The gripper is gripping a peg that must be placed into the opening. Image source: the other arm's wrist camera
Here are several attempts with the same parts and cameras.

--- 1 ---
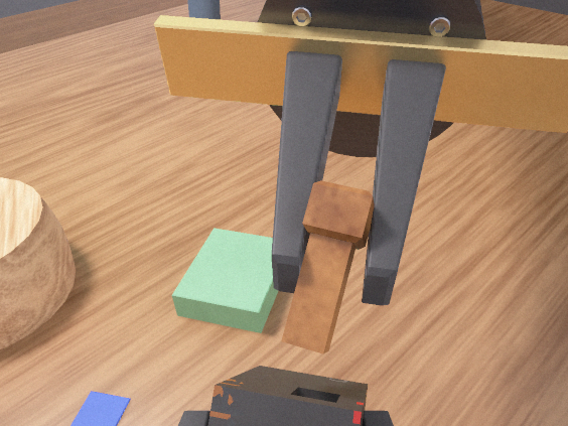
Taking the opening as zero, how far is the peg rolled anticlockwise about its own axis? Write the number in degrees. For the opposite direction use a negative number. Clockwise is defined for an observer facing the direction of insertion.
-1
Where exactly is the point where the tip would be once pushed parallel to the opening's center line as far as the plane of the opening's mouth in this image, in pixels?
(299, 391)
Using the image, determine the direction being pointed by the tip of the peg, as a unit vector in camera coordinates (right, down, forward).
[-0.26, 0.96, -0.09]
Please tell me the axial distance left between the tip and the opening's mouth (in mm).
7.9

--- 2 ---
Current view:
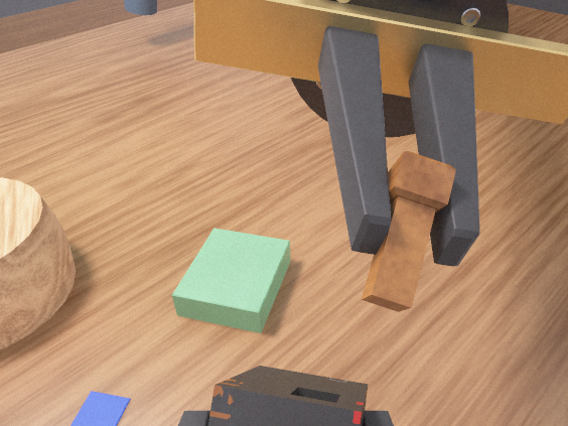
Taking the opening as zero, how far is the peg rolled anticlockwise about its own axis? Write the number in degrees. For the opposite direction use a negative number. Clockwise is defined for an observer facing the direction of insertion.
15
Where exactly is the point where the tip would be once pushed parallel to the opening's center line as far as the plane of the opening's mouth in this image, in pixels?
(374, 399)
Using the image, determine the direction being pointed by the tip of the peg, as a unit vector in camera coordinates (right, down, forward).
[-0.30, 0.92, -0.26]
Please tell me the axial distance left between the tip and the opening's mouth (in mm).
17.4

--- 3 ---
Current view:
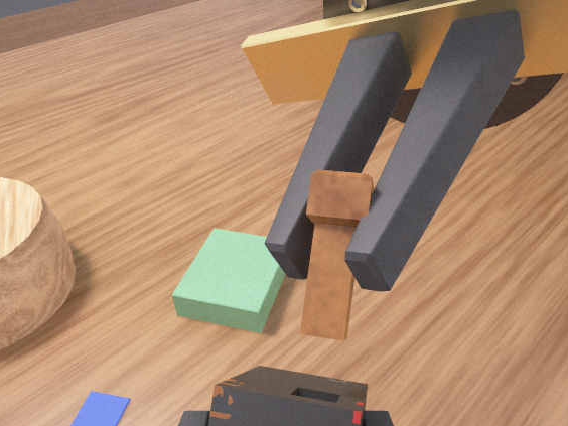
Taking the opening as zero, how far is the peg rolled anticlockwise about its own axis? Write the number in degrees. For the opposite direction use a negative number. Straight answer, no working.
0
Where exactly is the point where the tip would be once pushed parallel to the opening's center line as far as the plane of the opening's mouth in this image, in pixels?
(316, 394)
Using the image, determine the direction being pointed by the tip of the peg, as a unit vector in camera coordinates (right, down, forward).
[-0.14, 0.98, -0.11]
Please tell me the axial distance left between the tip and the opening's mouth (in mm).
10.1

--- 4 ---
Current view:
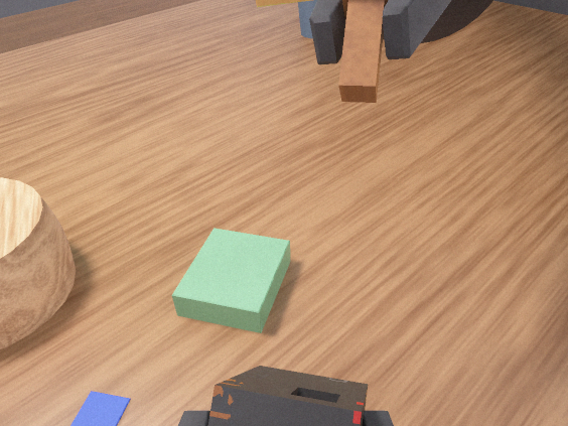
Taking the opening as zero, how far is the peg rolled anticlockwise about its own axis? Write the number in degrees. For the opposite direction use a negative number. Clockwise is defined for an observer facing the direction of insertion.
0
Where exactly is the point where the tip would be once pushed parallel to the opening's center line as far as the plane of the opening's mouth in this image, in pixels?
(319, 383)
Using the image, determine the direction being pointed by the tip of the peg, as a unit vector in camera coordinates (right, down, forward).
[-0.12, 0.98, -0.15]
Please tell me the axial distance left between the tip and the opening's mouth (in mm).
60.5

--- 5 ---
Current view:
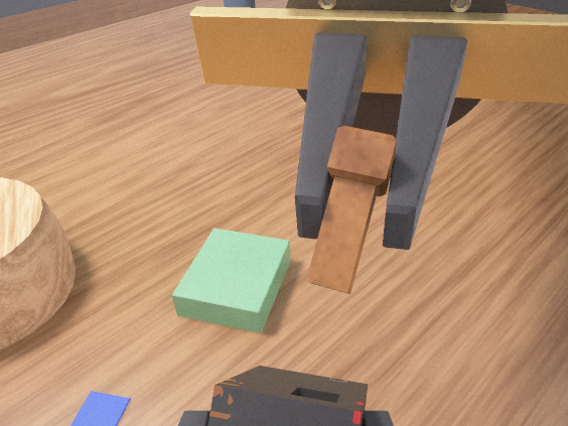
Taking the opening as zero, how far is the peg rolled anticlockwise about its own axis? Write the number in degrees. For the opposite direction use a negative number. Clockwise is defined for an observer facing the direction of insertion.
0
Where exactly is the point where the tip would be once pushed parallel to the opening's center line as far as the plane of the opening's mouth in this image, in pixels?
(315, 392)
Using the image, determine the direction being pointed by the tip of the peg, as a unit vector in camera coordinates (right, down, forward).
[-0.27, 0.96, -0.09]
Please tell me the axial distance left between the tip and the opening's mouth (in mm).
18.7

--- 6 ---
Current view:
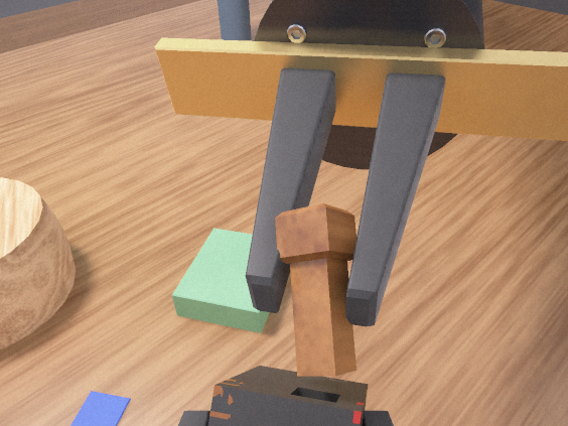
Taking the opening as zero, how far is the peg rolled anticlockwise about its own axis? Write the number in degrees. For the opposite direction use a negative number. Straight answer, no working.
-24
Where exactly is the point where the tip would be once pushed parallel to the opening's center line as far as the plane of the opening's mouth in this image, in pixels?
(324, 396)
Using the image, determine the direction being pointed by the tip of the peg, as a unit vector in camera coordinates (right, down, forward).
[0.07, 0.99, -0.15]
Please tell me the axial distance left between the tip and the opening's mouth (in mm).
4.0

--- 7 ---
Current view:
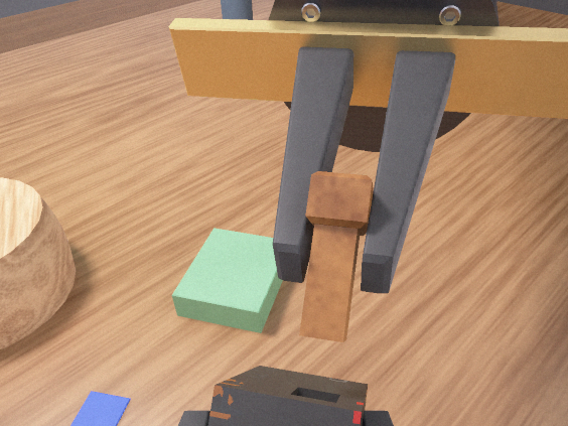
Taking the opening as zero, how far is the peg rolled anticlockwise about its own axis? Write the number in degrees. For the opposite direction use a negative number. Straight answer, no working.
0
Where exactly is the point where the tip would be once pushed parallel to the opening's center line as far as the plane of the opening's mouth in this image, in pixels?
(316, 394)
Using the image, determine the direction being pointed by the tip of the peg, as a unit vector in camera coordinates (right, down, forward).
[-0.14, 0.98, -0.11]
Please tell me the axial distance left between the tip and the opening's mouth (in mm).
9.8

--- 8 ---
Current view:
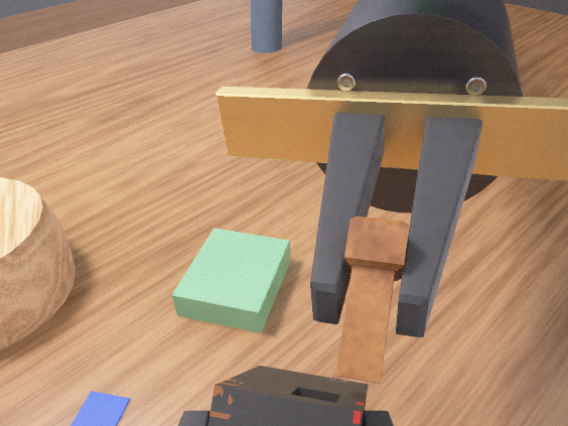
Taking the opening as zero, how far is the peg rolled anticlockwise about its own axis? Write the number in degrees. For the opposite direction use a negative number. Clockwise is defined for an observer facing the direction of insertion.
-1
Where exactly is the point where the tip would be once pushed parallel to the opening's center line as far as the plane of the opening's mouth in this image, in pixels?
(356, 399)
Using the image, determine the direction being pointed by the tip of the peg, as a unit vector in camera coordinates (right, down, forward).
[-0.18, 0.95, -0.26]
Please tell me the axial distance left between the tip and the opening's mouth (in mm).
3.4
